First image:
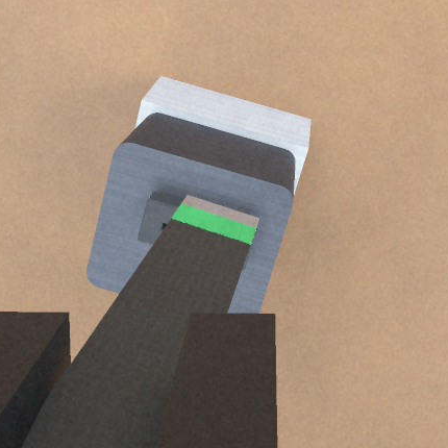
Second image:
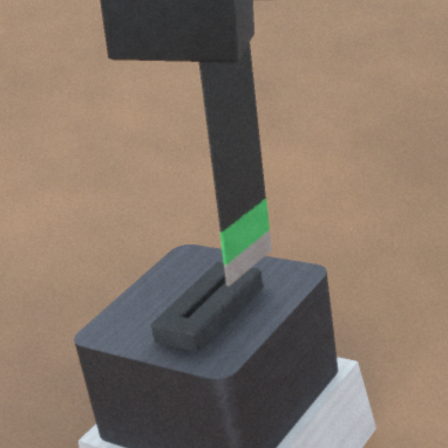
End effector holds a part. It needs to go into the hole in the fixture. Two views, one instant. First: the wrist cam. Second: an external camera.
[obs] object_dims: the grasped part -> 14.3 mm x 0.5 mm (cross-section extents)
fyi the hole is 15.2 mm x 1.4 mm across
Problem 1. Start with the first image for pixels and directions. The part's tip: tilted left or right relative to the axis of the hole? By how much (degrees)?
4 degrees right
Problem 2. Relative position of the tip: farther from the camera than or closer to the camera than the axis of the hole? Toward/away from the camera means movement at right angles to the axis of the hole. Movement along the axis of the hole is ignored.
closer
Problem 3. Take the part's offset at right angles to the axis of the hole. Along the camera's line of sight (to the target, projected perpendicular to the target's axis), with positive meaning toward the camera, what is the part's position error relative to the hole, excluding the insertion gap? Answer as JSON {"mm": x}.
{"mm": 14}
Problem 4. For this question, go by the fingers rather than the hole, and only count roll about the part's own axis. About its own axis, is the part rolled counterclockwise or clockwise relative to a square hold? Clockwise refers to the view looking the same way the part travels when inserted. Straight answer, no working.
clockwise
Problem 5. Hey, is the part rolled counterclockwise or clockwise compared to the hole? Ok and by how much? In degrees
0 degrees
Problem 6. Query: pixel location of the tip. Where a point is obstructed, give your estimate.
(223, 207)
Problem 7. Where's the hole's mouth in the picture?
(196, 236)
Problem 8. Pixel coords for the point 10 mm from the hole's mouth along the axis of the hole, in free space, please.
(186, 261)
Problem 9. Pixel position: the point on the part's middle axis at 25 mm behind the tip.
(186, 280)
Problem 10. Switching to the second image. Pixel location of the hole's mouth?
(206, 295)
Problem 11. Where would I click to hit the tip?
(249, 267)
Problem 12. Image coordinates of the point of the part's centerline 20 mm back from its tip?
(237, 159)
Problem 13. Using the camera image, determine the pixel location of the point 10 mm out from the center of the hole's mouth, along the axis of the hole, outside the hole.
(198, 249)
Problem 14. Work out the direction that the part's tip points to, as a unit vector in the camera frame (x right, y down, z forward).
[0.18, 0.87, 0.46]
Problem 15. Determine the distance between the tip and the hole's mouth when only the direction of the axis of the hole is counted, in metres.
0.011
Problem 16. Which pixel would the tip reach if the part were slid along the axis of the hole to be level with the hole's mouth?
(258, 319)
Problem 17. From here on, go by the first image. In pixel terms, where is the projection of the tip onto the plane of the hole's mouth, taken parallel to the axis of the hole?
(230, 184)
